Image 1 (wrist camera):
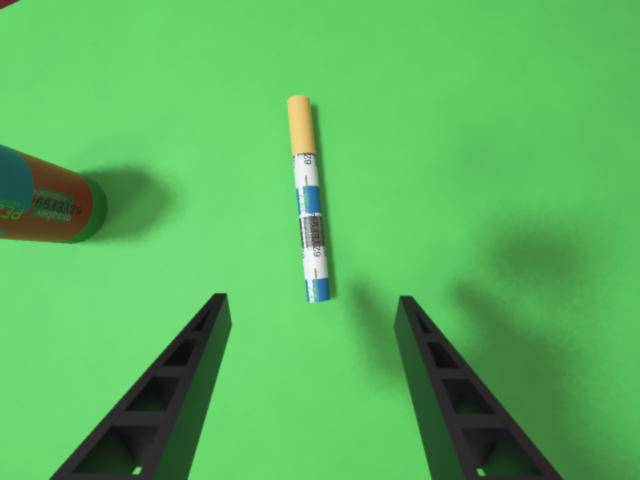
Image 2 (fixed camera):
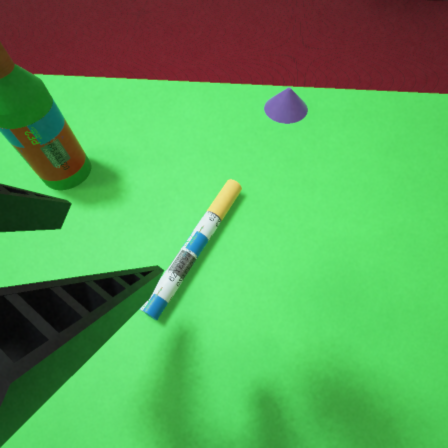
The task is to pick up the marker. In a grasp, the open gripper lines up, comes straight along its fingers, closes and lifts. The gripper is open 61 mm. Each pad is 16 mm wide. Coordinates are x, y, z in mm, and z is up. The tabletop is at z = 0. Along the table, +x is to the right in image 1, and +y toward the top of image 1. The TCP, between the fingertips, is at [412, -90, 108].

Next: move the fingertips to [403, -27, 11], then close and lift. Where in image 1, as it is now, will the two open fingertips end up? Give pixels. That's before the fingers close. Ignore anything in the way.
[255, 193] and [344, 195]

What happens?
It's held firmly, and lifts cleanly.

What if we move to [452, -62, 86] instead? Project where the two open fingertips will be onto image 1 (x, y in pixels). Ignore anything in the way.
[333, 236] and [470, 239]

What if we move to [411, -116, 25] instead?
[261, 331] and [359, 332]

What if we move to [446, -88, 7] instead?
[318, 283] and [407, 284]

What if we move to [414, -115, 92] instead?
[242, 365] and [390, 367]

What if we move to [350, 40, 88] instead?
[109, 11] and [244, 15]

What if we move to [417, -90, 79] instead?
[257, 299] and [389, 301]

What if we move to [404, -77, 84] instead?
[225, 272] and [363, 274]
